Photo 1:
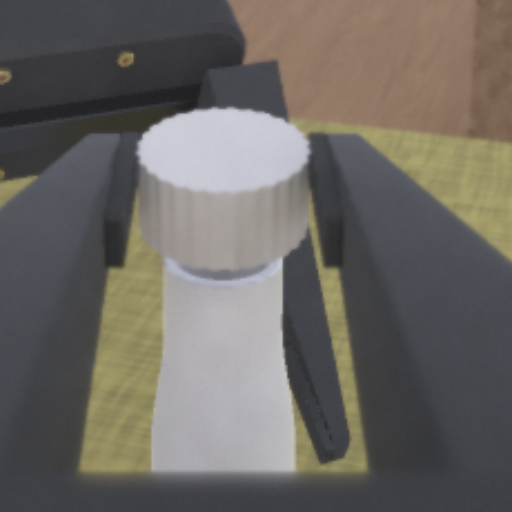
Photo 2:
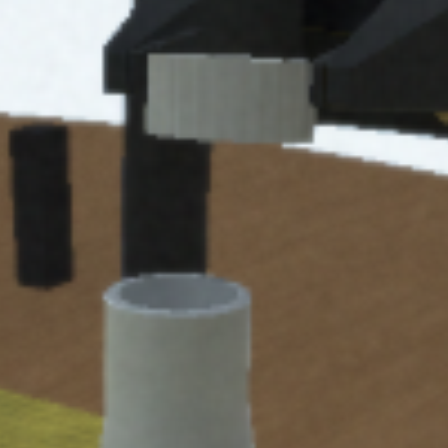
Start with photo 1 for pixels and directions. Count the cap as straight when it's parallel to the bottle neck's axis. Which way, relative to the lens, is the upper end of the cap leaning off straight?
Toward the lens

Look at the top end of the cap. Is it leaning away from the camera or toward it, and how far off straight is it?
Toward the camera, 6 degrees

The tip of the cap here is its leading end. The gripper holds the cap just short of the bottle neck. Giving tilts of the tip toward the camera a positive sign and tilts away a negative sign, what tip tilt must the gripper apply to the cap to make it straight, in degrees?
+6°

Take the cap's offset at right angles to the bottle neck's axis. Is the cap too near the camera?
Yes

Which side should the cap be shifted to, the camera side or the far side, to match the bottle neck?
The far side, 23.8 mm.
